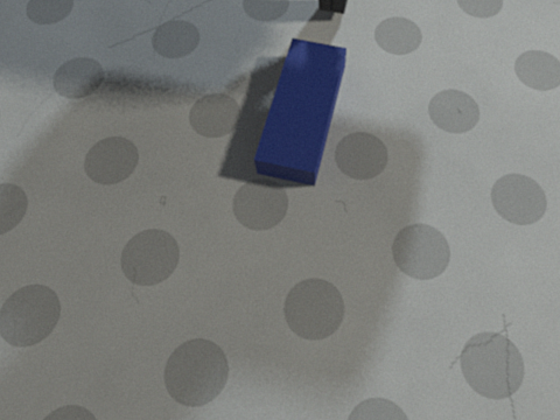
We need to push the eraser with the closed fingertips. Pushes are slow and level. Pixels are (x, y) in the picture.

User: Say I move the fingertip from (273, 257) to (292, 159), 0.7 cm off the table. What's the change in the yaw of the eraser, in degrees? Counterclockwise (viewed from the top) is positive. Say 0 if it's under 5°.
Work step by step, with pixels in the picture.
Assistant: In the picture, it goes mostly up.
The center of mass is at (303, 109).
The push's line passes through the center of mass.
Pushing up, through the center of mass, slides it with almost no turn.
Answer: 0
